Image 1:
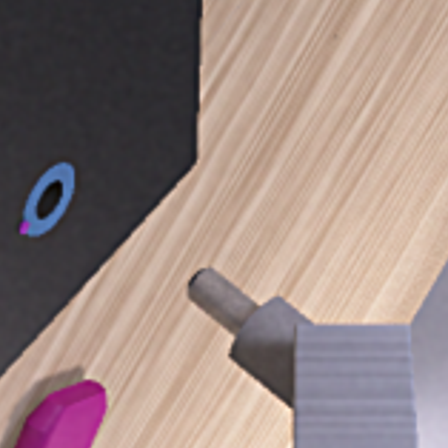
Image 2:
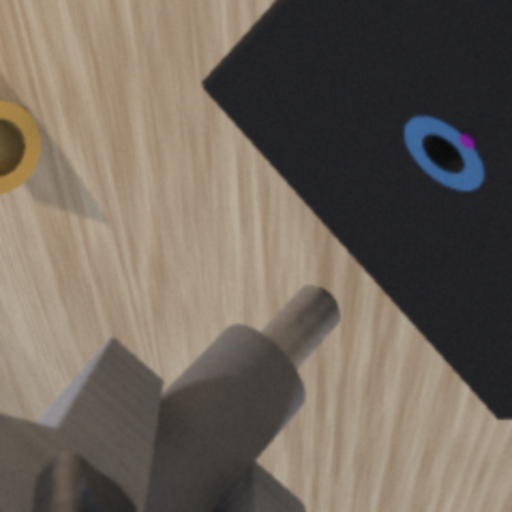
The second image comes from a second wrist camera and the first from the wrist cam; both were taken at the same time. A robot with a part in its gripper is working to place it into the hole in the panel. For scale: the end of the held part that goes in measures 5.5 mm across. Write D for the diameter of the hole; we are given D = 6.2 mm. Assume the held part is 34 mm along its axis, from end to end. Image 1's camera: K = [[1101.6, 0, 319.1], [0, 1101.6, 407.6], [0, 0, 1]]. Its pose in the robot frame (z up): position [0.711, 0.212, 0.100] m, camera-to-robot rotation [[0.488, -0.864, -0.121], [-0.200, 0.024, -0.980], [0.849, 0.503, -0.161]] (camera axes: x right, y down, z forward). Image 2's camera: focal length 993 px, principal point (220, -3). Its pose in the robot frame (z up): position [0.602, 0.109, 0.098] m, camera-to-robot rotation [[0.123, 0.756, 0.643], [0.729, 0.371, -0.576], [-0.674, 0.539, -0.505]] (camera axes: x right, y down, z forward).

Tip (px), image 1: (196, 279)
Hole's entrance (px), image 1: (49, 199)
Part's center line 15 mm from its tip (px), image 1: (278, 346)
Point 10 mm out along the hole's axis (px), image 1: (107, 233)
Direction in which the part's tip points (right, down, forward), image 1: [-0.76, -0.62, 0.19]
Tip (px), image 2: (324, 300)
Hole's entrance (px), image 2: (443, 153)
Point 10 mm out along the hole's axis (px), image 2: (396, 205)
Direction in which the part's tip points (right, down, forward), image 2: [0.65, -0.44, 0.62]
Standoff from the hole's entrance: 25 mm
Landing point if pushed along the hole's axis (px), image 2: (449, 161)
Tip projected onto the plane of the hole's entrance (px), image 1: (49, 194)
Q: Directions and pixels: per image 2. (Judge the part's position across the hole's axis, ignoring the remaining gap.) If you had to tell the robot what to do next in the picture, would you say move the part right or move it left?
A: I'd say move it left.
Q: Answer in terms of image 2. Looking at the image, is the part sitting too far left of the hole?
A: No
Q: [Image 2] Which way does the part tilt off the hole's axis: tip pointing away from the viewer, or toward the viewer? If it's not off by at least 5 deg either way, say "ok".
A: Away
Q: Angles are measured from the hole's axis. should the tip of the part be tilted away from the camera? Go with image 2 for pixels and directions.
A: no
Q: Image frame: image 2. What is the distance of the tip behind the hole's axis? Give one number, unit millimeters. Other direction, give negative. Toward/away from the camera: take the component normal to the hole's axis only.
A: 0
